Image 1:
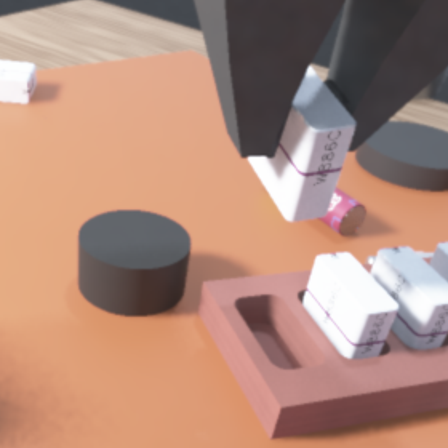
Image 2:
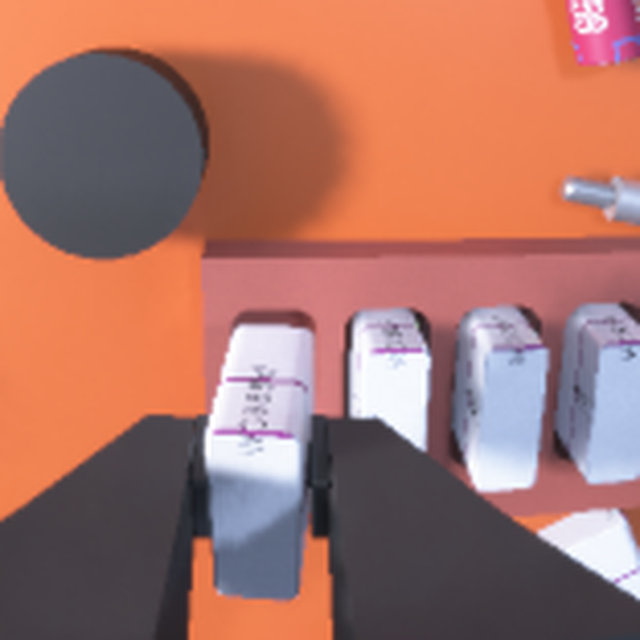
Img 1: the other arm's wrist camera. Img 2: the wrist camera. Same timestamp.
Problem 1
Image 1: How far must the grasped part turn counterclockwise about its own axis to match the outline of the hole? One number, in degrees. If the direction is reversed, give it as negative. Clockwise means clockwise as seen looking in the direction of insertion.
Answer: 0
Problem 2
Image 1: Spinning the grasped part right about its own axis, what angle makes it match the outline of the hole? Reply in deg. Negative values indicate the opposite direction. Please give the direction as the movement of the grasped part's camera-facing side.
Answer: 0
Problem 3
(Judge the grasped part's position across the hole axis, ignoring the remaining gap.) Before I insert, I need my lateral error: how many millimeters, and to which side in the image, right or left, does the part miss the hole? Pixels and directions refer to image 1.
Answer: 8.0 mm, left
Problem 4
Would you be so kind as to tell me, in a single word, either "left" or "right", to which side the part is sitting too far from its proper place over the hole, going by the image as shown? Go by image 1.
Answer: left
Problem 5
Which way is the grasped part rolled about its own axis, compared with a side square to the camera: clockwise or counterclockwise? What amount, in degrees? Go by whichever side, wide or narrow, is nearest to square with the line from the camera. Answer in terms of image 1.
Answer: Counterclockwise, 32°
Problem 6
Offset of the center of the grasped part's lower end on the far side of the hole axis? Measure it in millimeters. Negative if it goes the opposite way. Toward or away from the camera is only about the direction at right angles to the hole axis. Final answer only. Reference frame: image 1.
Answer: 12.8
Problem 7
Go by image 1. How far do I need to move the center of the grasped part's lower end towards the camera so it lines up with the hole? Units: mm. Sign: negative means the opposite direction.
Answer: 12.8
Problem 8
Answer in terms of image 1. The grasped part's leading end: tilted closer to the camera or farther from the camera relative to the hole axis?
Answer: Farther
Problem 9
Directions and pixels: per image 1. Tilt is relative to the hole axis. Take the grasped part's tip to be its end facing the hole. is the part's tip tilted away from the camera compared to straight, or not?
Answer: yes
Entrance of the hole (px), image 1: [277, 329]
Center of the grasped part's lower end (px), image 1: [286, 185]
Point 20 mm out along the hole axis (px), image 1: [292, 274]
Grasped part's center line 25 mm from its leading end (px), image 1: [307, 101]
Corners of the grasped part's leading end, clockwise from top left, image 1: [248, 157], [283, 151], [327, 216], [289, 222]
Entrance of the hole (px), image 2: [273, 393]
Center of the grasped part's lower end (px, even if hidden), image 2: [274, 409]
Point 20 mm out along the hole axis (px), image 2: [273, 438]
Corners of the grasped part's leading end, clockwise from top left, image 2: [236, 325], [311, 329], [310, 484], [241, 480]
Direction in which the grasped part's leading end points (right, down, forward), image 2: [0.10, -0.33, 0.94]
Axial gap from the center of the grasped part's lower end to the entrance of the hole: 39.5 mm
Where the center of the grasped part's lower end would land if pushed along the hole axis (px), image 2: [274, 322]
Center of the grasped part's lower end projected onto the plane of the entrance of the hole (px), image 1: [258, 300]
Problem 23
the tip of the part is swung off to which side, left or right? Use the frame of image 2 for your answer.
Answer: right
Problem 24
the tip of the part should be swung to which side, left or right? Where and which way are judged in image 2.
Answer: left
